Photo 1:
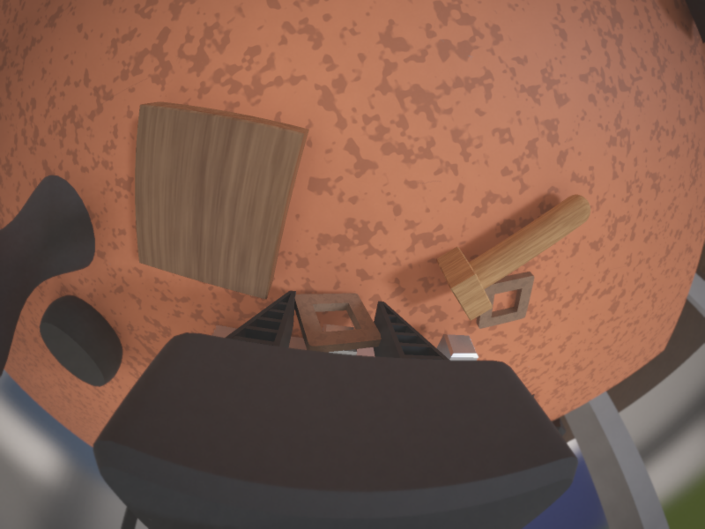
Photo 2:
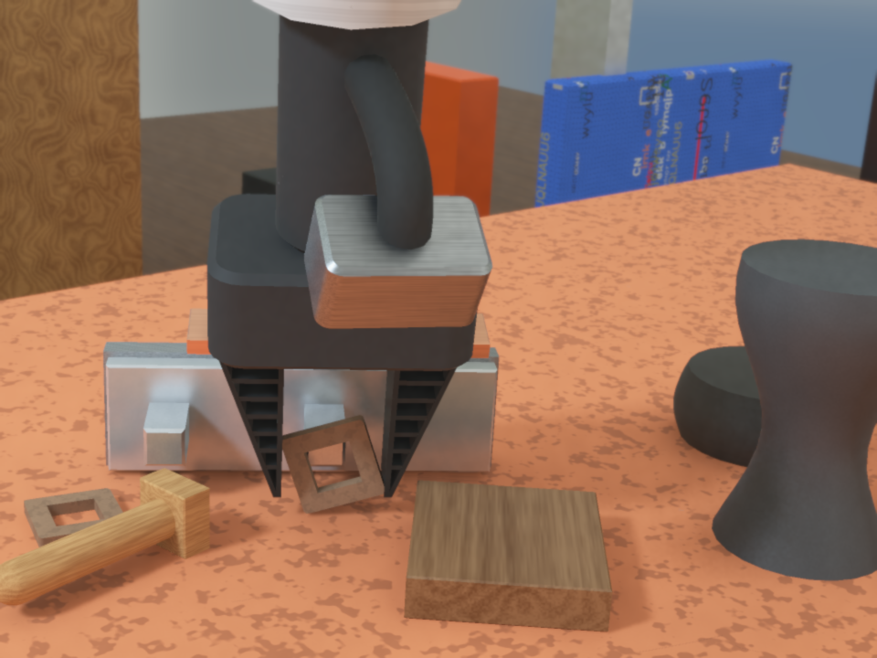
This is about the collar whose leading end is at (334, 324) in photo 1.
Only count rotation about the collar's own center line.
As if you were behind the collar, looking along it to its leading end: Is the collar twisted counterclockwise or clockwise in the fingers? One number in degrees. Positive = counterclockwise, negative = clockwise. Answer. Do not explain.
18

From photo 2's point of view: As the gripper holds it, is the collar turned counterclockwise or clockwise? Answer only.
Counterclockwise
